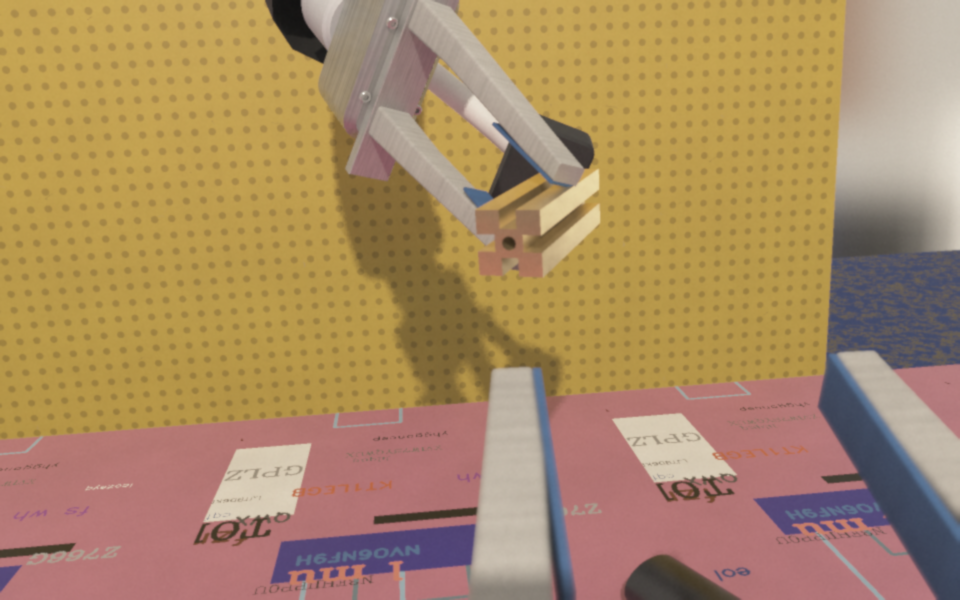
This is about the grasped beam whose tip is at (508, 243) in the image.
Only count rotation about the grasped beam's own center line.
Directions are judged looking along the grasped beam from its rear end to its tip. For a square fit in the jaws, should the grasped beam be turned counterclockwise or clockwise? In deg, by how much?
counterclockwise, 29°
